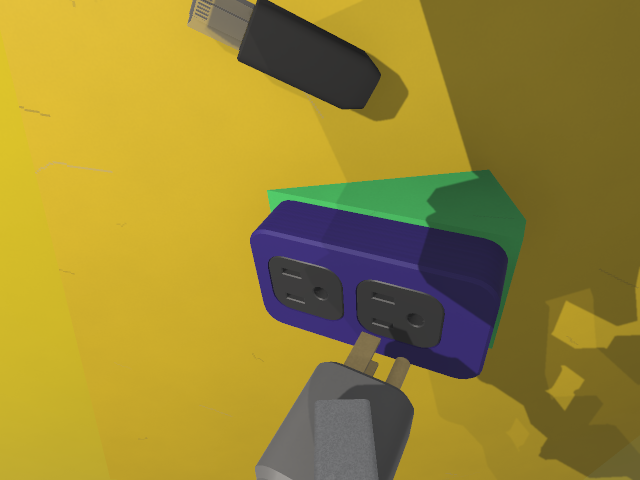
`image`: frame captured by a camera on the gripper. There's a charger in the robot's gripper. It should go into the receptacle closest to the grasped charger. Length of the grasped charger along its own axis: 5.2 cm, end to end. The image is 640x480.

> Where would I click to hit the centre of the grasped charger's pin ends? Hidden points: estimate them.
(385, 354)

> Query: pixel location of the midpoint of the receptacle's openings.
(397, 315)

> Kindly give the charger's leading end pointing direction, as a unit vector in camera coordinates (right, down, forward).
[0.47, -0.57, 0.67]

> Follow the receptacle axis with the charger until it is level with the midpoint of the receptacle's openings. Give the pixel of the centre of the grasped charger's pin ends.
(397, 324)

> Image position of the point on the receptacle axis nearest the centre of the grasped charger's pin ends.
(385, 345)

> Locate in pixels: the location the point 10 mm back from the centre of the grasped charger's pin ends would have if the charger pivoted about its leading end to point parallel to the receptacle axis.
(375, 379)

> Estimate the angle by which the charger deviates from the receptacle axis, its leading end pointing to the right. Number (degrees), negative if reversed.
3

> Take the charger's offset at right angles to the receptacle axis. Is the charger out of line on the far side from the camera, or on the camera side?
On the far side from the camera, 4.3 mm.

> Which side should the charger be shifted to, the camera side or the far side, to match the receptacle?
The camera side, 4.3 mm.

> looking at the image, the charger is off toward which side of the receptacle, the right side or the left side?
the right side

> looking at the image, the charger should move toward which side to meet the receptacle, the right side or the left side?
the left side

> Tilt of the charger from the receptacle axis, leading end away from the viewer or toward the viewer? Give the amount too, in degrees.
0°
